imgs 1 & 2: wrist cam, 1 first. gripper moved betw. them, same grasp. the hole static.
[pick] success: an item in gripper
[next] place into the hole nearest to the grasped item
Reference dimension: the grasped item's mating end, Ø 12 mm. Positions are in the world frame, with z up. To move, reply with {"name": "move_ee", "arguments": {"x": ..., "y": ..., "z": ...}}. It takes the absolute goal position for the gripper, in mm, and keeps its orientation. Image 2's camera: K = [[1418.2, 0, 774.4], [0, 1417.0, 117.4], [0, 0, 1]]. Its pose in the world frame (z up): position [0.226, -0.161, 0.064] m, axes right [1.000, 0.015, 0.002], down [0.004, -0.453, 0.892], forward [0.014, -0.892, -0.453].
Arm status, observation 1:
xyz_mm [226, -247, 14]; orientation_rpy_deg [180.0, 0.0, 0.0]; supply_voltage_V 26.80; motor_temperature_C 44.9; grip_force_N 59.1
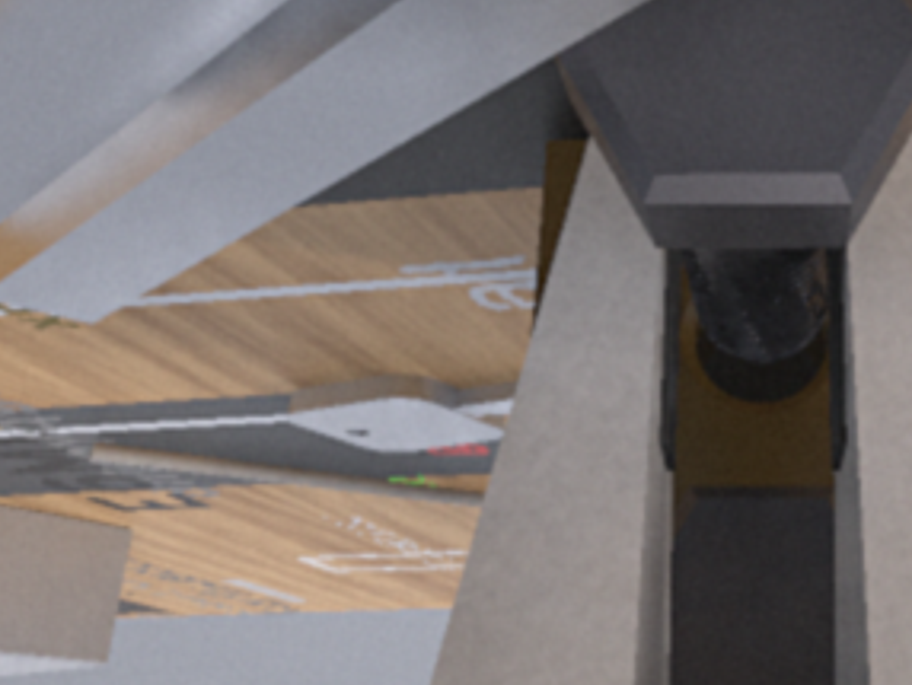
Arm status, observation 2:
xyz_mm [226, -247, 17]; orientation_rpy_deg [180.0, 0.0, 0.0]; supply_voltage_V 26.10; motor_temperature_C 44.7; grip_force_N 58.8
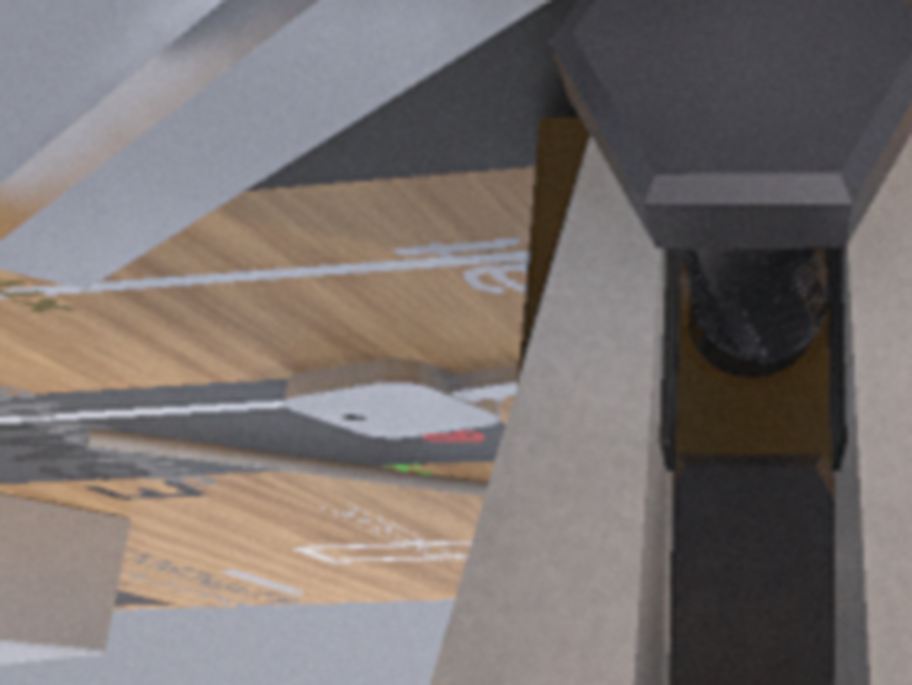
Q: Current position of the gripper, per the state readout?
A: [226, -247, 17]

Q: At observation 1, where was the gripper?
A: [226, -247, 14]
